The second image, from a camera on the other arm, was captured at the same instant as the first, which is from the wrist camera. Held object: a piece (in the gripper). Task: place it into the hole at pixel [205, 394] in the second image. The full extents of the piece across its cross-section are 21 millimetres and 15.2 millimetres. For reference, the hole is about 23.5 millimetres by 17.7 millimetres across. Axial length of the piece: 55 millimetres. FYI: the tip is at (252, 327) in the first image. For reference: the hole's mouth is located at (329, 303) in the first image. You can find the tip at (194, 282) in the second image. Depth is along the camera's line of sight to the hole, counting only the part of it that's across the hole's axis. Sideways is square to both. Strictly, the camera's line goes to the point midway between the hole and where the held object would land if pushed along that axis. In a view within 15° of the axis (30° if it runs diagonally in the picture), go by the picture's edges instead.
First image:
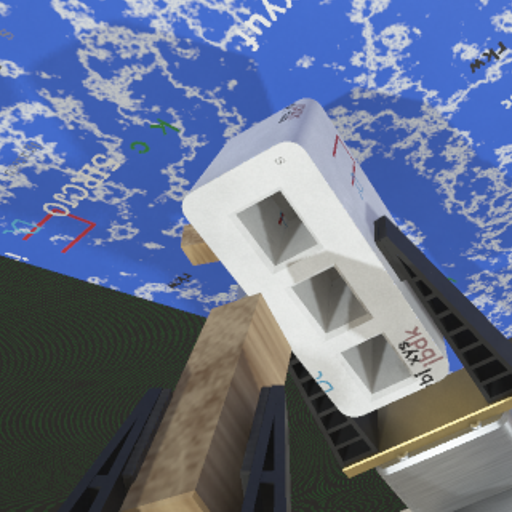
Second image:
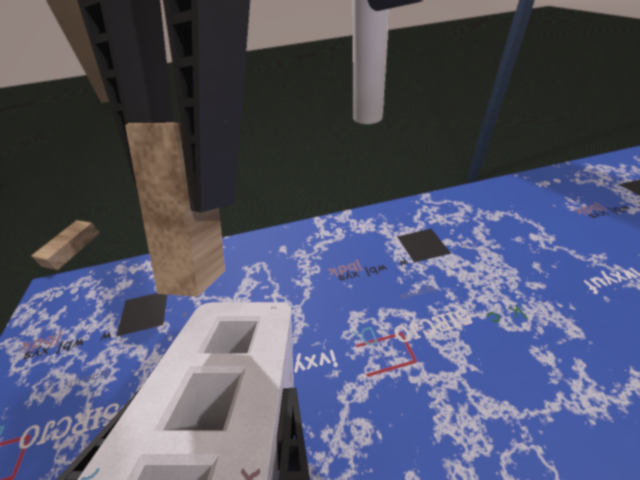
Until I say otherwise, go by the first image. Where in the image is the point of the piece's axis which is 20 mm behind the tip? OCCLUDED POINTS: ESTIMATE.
(234, 384)

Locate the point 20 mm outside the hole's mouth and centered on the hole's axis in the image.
(324, 345)

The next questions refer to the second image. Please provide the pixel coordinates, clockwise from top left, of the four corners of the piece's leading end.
(160, 294), (190, 270), (223, 272), (197, 296)

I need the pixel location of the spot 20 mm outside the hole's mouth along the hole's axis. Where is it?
(198, 343)

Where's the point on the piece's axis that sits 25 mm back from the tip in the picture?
(184, 217)

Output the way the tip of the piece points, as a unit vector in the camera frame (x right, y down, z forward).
[0.01, 0.95, 0.32]

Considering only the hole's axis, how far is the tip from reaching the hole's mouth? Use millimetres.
29 mm

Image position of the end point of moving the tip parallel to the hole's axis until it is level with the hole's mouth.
(203, 349)

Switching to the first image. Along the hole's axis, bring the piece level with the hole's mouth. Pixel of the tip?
(272, 266)

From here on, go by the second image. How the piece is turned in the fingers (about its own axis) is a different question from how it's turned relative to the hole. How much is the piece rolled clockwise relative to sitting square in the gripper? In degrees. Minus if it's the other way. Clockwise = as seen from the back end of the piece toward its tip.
-20

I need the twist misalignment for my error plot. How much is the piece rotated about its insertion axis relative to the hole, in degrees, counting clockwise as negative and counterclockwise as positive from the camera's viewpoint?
-9°

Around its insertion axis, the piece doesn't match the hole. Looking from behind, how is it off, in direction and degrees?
Clockwise by 9°

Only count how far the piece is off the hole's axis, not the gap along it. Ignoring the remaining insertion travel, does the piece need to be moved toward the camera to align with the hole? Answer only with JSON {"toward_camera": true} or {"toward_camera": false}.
{"toward_camera": true}

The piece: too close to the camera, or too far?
Too far
